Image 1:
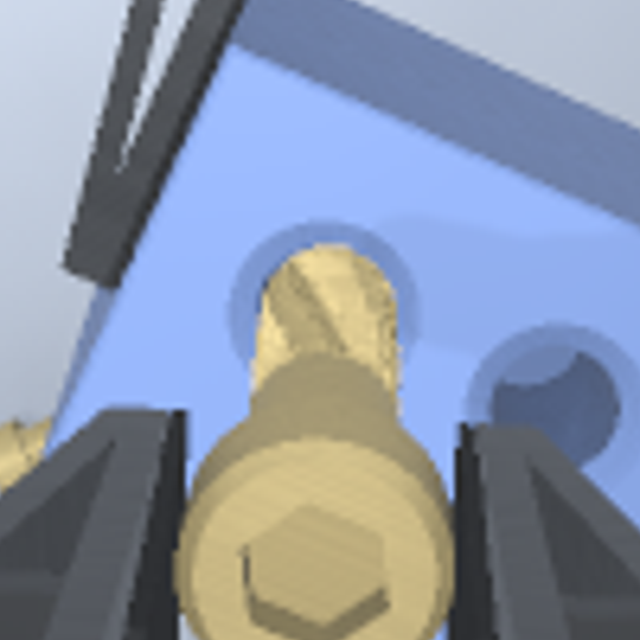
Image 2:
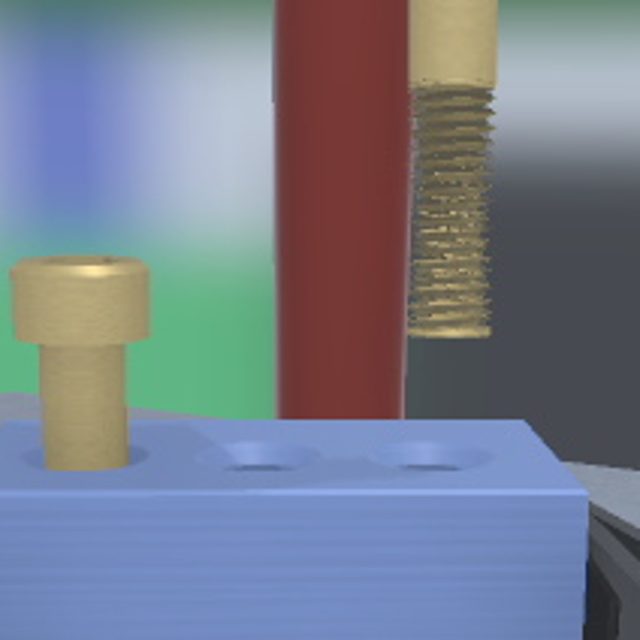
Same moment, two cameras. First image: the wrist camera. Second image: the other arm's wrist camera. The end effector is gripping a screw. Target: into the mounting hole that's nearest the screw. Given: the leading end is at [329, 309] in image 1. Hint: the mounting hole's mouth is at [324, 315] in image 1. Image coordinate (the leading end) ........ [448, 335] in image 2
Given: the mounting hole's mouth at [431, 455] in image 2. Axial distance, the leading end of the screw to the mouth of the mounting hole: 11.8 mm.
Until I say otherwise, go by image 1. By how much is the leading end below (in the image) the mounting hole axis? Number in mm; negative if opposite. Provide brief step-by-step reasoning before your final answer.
Leading end at [329, 309], mounting hole at [324, 315]
Gap along the axis ≈ 11.8 mm
Pushed straight in, it lands at [327, 270]
Its miss has a component of 44.1 px up in the image
Scale that way ≈ 15.7 px/mm
Offset = 44.1 / 15.7 = 2.8 mm
Answer: -2.8
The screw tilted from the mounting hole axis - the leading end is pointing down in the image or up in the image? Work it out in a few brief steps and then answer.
Leading end at [329, 309]
30 mm back along its center line: [320, 474]
If it were straight, that would be at [337, 435]
The difference has a component of 39.1 px down in the image
At about 19.9 px/mm, that's 39.1 / 19.9 = 2.0 mm
Its rear end leans asin(2.0 / 30) = 4° that way, so its leading end points up in the image
Answer: up
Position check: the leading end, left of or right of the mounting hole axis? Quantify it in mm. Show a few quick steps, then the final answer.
Leading end at [329, 309], mounting hole at [324, 315]
Gap along the axis ≈ 11.8 mm
Pushed straight in, it lands at [327, 270]
Its miss has a component of 3.4 px right
Scale that way ≈ 16.08 px/mm
Offset = 3.4 / 16.08 = 0.2 mm
Answer: 0.2 mm right
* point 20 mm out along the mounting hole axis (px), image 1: [328, 388]
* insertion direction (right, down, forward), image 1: [-0.10, -0.18, 0.98]
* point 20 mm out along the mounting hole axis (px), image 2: [436, 242]
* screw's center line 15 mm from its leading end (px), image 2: [450, 167]
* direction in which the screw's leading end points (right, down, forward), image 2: [-0.01, 0.99, 0.13]
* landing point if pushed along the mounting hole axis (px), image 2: [445, 462]
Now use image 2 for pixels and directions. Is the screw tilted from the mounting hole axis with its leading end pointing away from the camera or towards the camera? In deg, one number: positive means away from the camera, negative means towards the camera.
-4
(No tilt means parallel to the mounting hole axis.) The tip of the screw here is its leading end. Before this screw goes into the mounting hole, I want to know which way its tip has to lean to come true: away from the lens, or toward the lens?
Away from the lens
